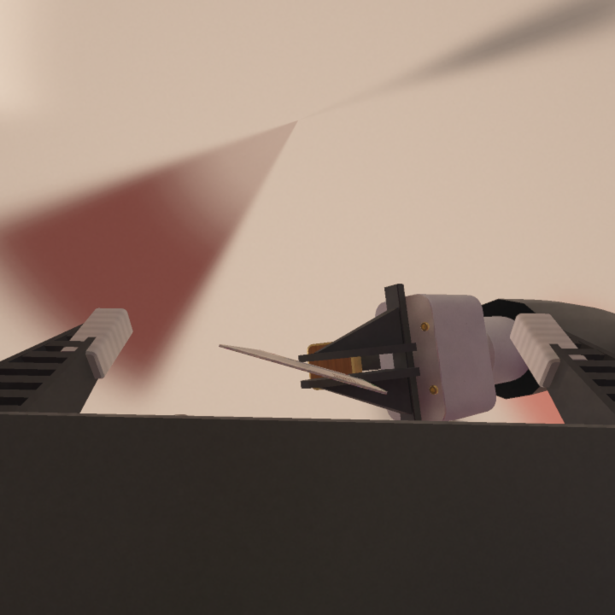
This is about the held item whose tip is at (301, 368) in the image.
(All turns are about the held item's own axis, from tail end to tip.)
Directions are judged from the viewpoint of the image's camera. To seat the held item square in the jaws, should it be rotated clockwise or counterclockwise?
counterclockwise

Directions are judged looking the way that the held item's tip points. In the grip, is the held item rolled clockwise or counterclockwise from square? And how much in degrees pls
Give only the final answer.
counterclockwise, 21.2 degrees
